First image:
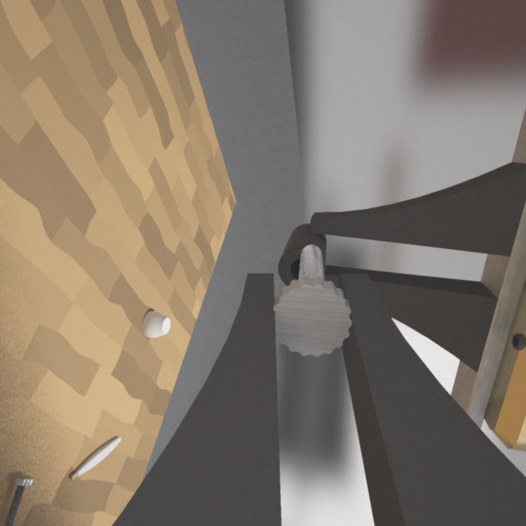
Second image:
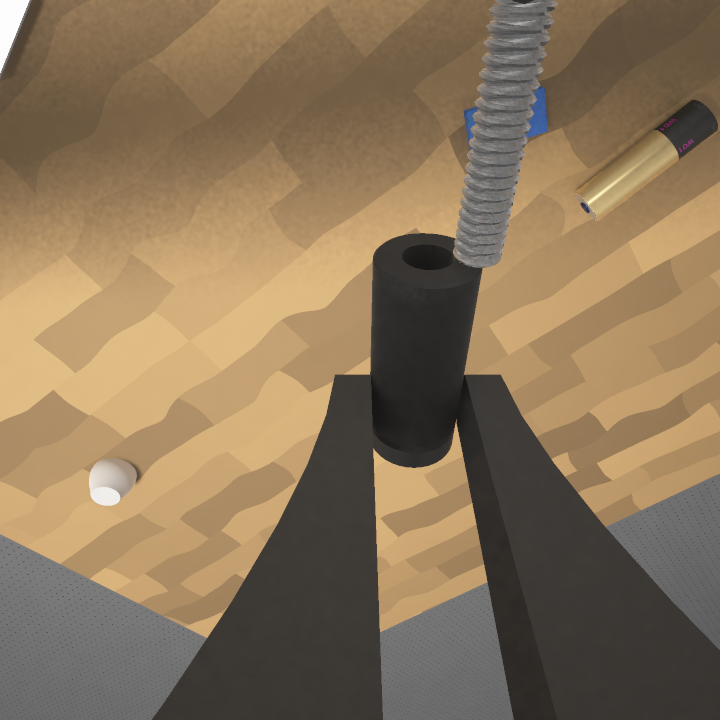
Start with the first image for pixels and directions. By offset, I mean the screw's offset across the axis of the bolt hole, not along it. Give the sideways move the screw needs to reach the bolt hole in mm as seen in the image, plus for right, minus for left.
-2 mm
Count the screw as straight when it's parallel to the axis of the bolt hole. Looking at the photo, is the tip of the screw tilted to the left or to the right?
To the left.
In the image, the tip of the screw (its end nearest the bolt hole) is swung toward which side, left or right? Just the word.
left
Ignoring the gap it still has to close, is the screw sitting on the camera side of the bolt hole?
Yes
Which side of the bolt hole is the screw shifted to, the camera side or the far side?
The camera side, 6 mm.
